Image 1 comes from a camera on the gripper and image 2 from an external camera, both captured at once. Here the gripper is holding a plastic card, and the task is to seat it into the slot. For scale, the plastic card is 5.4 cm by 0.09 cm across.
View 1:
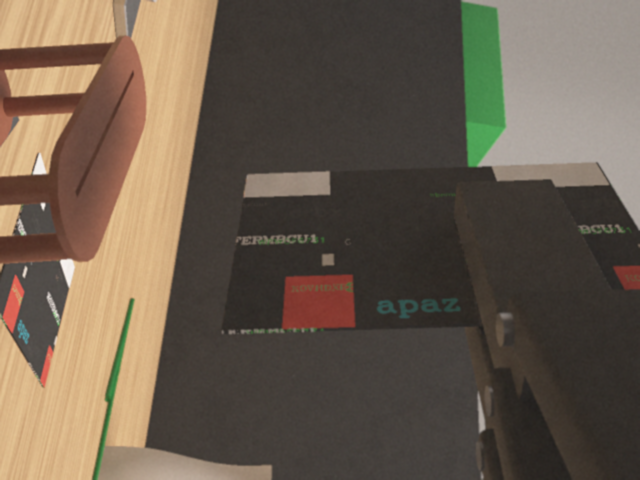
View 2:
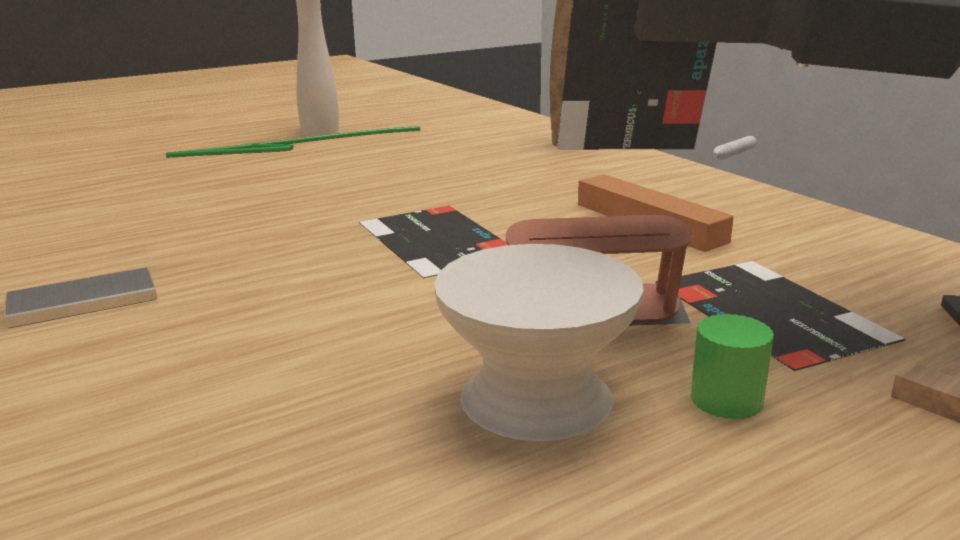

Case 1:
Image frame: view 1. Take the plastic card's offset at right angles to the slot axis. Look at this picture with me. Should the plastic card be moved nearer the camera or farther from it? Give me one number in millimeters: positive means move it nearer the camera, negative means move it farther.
+1.6 mm
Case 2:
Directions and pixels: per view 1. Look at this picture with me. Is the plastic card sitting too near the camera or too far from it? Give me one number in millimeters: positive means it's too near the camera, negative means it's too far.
-1.6 mm
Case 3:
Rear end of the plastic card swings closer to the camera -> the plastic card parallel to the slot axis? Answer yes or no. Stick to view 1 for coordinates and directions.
no
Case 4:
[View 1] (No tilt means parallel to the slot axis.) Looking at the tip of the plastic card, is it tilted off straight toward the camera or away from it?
Away
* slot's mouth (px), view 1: (109, 124)
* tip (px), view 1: (236, 242)
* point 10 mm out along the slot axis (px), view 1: (157, 121)
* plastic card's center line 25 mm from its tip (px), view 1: (351, 239)
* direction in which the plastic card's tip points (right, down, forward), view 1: [-1.00, 0.03, 0.03]
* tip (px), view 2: (626, 149)
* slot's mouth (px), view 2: (599, 236)
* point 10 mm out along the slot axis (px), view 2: (601, 214)
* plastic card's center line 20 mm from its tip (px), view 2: (633, 101)
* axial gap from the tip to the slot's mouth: 0.0244 m
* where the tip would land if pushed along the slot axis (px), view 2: (619, 202)
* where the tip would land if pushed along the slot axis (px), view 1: (123, 249)
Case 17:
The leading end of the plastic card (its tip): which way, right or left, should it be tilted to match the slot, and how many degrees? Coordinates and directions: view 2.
Right, 2.0°
